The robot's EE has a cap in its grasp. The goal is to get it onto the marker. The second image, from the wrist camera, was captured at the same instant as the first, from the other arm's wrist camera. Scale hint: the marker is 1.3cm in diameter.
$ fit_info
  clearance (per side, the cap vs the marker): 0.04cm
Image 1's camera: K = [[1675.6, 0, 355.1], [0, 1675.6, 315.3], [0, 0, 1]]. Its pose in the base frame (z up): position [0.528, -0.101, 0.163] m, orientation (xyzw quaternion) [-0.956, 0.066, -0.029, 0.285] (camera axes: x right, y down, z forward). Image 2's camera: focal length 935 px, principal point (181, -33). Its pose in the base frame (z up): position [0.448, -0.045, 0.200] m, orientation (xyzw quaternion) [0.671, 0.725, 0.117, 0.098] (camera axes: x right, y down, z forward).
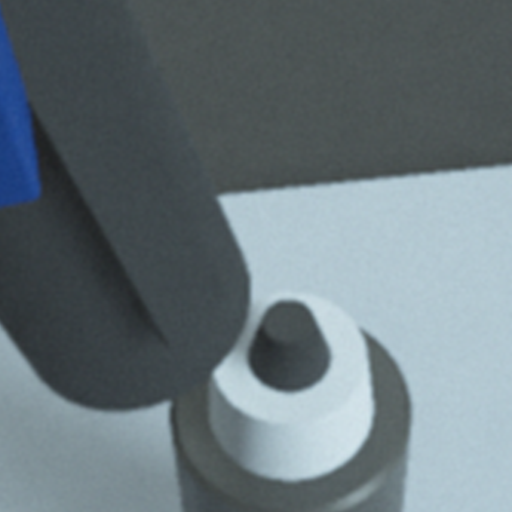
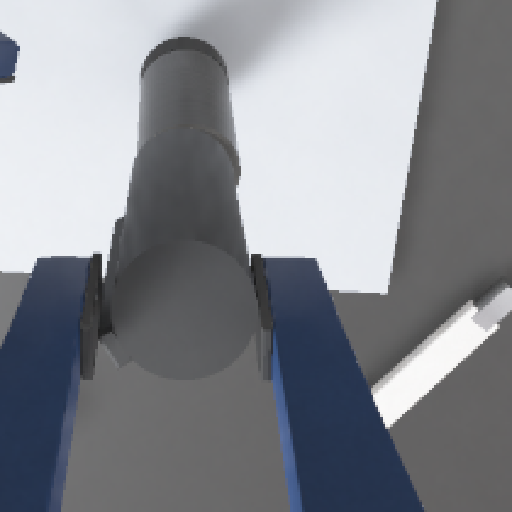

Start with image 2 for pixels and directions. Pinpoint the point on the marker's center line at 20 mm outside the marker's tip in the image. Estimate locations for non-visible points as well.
(193, 284)
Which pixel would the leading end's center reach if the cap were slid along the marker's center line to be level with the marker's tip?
(181, 154)
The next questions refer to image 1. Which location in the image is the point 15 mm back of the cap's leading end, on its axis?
(65, 184)
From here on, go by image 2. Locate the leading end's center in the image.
(182, 177)
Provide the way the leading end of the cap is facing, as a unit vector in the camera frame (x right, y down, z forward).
[0.00, -0.10, 0.99]
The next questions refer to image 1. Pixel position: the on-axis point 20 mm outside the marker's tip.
(283, 147)
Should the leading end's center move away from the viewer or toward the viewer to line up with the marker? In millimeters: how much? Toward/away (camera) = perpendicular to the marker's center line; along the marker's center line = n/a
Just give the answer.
2 mm away
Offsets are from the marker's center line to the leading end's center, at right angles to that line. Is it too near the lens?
Yes
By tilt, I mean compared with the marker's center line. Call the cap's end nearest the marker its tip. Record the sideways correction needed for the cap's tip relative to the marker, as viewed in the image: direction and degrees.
Left, 12°
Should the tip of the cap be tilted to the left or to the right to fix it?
The tip should be tilted to the left.
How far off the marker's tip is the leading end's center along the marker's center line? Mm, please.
7 mm
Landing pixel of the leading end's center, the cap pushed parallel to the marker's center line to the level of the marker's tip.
(145, 362)
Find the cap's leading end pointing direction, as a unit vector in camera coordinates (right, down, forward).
[0.18, 0.49, 0.85]
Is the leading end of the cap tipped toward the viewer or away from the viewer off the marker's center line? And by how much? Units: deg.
2° away
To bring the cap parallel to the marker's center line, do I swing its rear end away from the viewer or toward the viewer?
Away
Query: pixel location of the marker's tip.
(288, 320)
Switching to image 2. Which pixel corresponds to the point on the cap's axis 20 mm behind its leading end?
(182, 224)
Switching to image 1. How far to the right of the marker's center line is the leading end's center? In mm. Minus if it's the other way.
-11
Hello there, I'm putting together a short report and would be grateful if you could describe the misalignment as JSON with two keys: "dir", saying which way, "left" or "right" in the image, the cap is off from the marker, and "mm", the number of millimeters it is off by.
{"dir": "left", "mm": 11}
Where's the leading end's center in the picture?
(136, 307)
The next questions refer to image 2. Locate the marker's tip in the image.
(189, 211)
